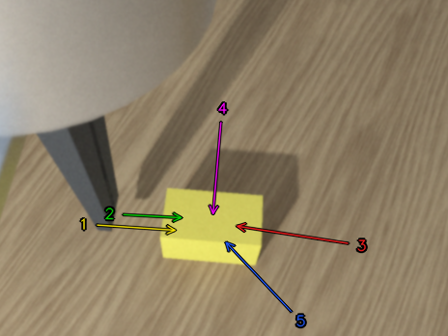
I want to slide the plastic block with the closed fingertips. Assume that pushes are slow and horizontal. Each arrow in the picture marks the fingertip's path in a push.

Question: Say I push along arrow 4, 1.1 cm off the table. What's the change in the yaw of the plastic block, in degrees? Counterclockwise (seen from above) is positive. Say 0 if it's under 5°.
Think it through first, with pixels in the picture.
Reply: The push goes from [220, 122] to [213, 213].
In the picture, it goes mostly down.
The center of mass is at [211, 227].
The push's line passes through the center of mass.
Pushing down, through the center of mass, slides it with almost no turn.
Answer: 0
